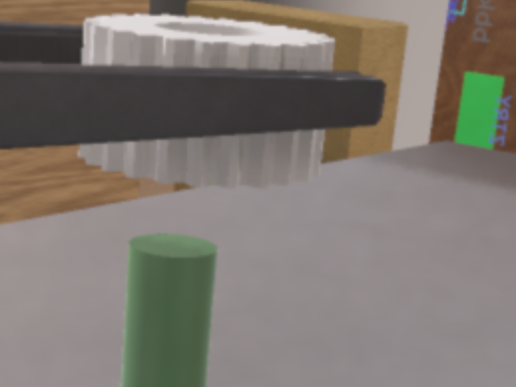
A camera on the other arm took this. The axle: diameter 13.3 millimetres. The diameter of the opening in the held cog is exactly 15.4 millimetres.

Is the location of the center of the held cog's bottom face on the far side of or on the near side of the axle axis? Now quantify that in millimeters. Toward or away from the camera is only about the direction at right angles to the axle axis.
1.1 mm to the near side
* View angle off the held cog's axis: 79.1°
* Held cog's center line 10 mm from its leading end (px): x=205, y=91
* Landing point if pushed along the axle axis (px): x=193, y=248
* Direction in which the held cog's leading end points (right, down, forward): [-0.08, 0.92, 0.38]
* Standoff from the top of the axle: 12.9 mm
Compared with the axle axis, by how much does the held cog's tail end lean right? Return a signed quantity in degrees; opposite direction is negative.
0.0
